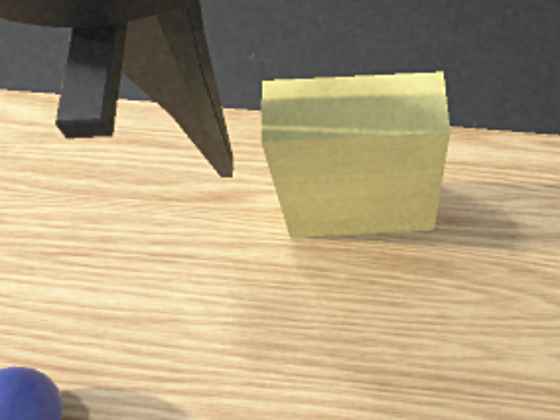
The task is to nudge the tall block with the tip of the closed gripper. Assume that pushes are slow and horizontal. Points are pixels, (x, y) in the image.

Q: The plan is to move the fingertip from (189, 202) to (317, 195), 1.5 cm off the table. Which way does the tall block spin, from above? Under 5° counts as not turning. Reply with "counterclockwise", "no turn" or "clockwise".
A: no turn
